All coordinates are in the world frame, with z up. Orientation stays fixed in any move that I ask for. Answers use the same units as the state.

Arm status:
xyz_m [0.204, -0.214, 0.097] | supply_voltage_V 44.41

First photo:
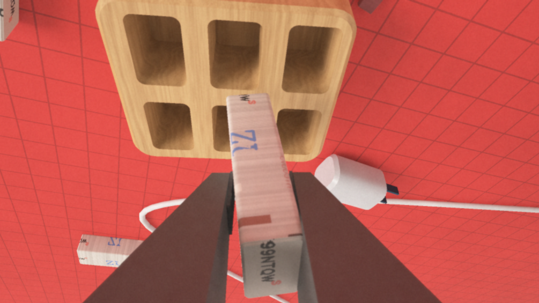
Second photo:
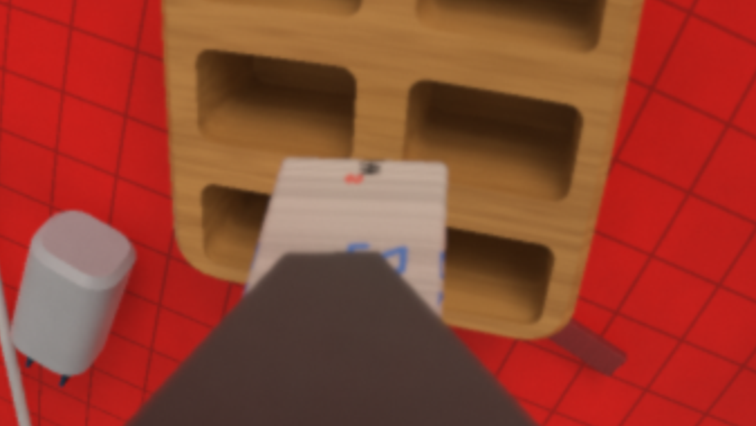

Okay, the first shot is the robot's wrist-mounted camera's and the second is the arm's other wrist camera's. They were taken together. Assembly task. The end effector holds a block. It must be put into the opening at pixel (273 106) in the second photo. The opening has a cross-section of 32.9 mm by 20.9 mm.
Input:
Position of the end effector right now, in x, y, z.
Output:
[0.204, -0.214, 0.097]

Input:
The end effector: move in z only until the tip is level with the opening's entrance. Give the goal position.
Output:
[0.204, -0.214, 0.080]

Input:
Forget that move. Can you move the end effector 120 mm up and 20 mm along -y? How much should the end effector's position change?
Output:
[0.000, -0.020, 0.120]
